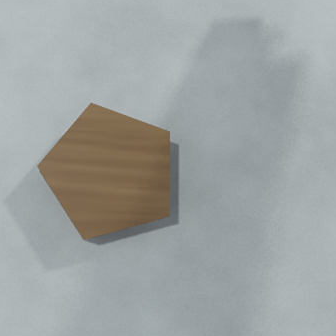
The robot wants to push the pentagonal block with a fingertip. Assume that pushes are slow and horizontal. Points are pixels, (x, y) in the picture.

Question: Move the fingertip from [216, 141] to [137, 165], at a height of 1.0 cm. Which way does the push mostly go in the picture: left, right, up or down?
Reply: left

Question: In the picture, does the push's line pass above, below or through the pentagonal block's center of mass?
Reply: Through it

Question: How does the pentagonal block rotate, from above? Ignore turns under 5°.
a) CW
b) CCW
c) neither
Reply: c
